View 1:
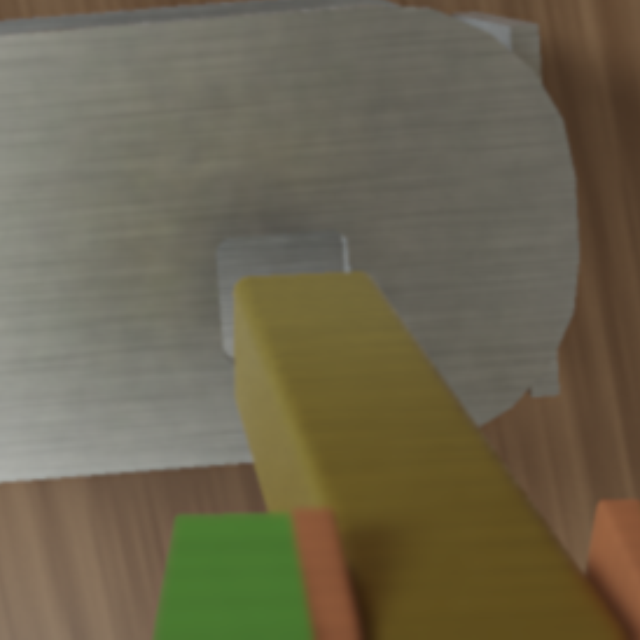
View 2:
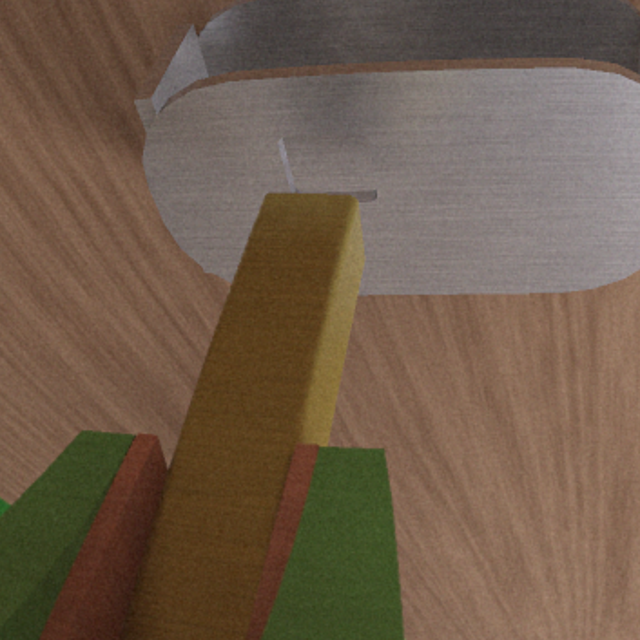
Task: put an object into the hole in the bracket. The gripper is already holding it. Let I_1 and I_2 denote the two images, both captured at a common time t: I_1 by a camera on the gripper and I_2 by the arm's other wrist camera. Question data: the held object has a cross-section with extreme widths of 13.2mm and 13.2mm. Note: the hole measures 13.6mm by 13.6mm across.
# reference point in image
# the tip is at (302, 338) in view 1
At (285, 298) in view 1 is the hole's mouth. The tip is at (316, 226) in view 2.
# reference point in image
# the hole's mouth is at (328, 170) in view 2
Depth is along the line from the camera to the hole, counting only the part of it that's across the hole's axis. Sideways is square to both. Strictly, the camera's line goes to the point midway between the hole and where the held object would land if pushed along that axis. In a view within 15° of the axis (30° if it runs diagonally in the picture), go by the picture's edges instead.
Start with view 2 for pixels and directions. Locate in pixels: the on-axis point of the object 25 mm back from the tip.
(276, 368)

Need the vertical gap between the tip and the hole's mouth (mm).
11.9

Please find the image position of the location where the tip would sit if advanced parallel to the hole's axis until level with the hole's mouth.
(328, 169)

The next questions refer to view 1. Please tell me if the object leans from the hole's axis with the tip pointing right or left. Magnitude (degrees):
0°

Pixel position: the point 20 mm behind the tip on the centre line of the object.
(352, 443)

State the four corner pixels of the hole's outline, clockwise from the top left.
(215, 239), (346, 228), (354, 357), (224, 367)

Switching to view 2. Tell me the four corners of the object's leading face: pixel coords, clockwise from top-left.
(270, 193), (353, 195), (360, 257), (283, 254)

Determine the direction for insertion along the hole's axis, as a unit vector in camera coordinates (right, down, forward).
[0.03, -0.75, 0.66]

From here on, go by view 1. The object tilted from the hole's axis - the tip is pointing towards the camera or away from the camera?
towards

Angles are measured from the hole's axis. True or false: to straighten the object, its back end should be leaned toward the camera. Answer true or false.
true

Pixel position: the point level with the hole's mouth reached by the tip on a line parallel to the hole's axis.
(285, 299)

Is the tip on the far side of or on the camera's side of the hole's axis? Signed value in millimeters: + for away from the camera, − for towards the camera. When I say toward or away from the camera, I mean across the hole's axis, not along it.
0.1

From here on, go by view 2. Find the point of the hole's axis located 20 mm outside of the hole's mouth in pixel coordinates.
(307, 270)
